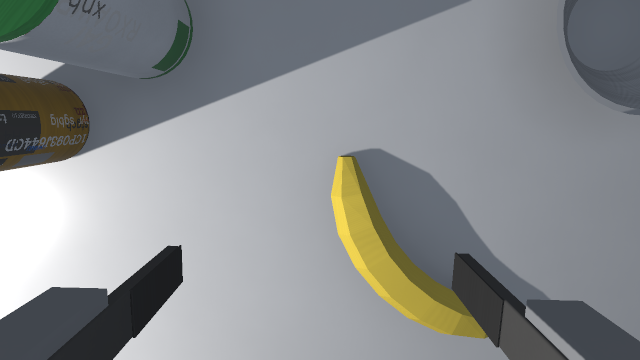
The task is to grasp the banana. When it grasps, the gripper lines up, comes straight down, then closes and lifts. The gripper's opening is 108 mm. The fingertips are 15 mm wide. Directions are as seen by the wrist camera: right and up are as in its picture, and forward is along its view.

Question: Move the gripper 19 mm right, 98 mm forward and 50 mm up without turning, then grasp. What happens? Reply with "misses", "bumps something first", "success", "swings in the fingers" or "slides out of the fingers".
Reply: success

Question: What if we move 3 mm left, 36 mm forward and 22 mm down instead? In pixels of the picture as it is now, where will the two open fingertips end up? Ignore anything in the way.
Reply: (202, 291) and (420, 296)

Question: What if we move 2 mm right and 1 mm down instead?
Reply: (186, 267) and (457, 274)

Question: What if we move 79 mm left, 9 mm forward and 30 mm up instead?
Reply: (4, 187) and (258, 193)

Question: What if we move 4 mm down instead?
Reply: (182, 273) and (453, 280)

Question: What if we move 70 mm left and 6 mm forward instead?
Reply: (18, 260) and (278, 267)

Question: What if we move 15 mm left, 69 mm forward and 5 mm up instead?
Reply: (200, 228) and (385, 233)

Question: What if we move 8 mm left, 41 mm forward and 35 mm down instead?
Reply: (195, 313) and (407, 319)

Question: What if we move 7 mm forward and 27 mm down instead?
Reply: (188, 323) and (446, 329)
